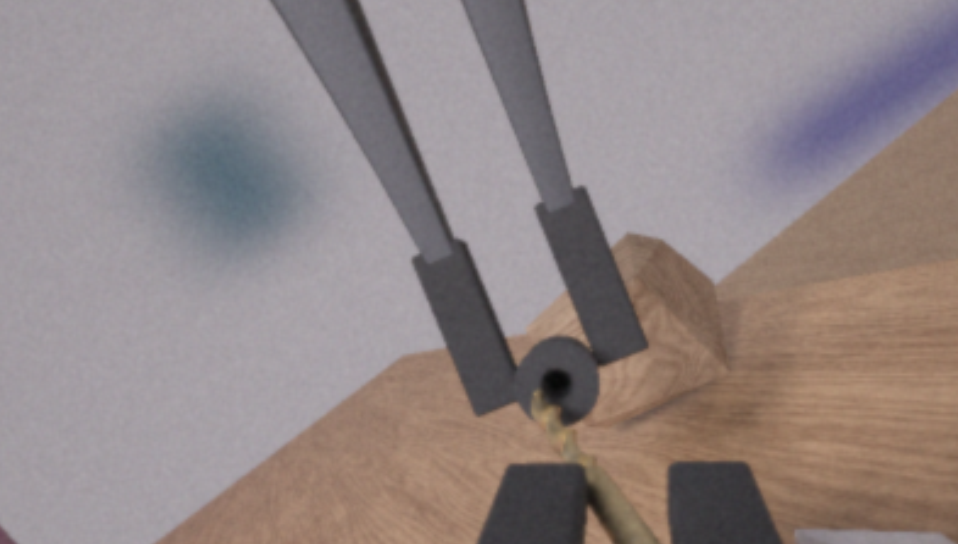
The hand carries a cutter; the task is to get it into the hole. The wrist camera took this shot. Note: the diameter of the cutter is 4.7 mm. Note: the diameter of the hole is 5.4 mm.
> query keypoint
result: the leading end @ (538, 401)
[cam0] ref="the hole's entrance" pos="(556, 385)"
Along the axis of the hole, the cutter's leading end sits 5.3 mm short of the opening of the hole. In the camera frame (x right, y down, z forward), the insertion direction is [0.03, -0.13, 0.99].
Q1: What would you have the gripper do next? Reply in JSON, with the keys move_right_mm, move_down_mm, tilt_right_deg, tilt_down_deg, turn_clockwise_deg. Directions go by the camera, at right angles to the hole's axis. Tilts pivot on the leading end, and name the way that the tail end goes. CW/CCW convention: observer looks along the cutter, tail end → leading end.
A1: {"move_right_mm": 3.0, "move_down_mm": -2.4, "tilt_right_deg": -14, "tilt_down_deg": -10, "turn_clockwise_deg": 0}
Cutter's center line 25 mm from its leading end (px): (571, 450)
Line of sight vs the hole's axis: 6°
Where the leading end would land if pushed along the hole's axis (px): (540, 398)
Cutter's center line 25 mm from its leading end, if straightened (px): (530, 422)
